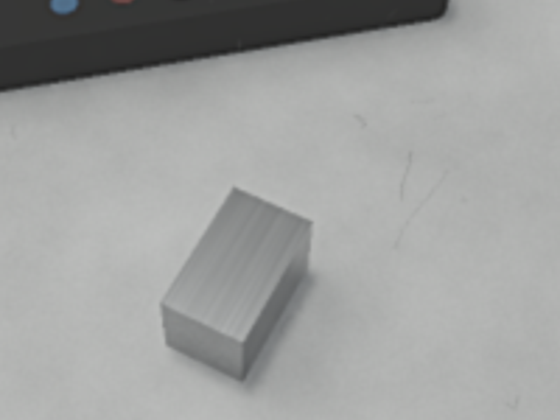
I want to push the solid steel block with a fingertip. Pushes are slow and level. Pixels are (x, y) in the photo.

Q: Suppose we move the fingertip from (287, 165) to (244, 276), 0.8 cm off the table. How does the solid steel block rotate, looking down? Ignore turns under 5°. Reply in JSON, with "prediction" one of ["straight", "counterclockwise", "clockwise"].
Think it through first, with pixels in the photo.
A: In the photo, it goes mostly down.
The center of mass is at (238, 284). Projected to the push's height, it's at (238, 291).
The push's line passes through the center of mass.
Pushing down, through the center of mass, slides it with almost no turn.
Answer: {"prediction": "straight"}
